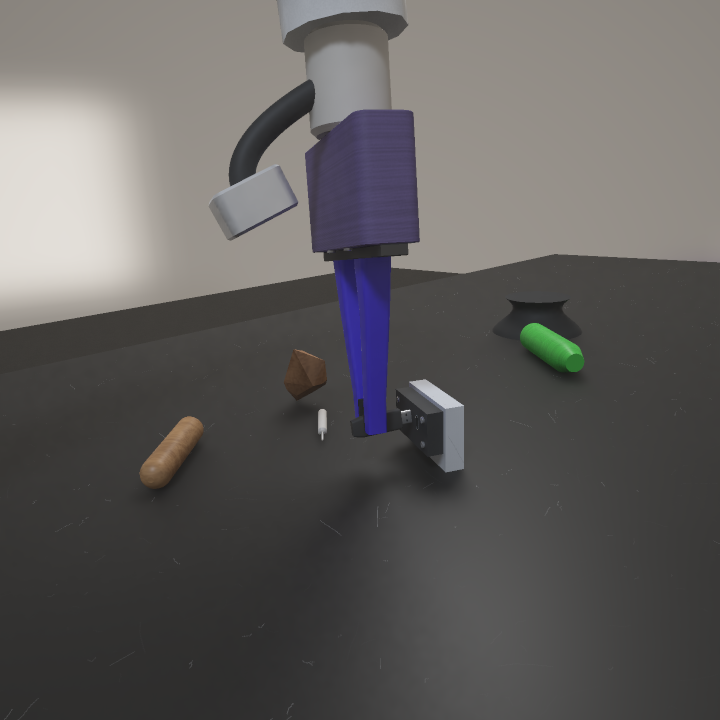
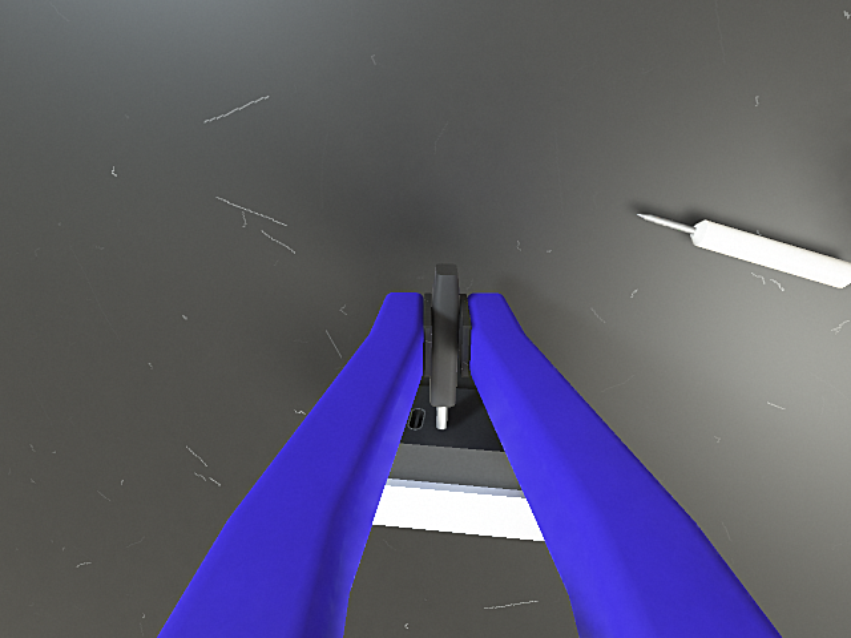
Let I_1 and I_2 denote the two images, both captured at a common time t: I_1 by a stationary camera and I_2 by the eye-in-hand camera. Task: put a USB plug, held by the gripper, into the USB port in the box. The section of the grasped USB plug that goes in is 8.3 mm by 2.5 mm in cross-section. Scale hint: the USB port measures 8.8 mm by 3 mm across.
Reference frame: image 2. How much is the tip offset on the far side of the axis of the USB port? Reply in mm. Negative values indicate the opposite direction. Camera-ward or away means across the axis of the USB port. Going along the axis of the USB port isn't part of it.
-2.8

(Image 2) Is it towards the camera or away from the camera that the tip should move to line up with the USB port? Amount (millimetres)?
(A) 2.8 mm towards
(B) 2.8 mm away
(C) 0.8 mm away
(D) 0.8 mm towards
B
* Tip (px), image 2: (441, 421)
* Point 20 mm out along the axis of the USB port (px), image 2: (417, 345)
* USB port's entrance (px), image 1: (417, 422)
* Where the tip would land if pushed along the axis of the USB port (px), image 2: (441, 425)
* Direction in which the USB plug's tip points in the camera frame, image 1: [0.95, -0.18, 0.26]

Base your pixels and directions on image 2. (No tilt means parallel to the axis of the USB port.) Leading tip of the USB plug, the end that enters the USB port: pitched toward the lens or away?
Toward the lens

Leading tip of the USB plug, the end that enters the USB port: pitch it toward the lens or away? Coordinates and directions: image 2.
Away
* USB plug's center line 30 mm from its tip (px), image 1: (364, 426)
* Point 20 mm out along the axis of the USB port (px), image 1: (385, 427)
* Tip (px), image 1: (411, 416)
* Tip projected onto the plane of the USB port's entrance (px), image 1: (413, 415)

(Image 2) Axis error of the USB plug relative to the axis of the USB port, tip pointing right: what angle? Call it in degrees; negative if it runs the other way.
-1

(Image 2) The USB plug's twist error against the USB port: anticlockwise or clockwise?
The twist error is anticlockwise.

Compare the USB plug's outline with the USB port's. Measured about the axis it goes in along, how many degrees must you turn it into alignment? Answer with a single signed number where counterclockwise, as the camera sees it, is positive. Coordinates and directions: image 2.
-7 degrees
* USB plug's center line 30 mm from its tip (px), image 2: (445, 303)
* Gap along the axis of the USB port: 1.3 mm
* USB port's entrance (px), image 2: (416, 418)

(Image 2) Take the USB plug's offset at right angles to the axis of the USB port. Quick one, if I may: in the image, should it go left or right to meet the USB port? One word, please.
left

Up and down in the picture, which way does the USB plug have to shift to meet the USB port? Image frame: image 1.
Down
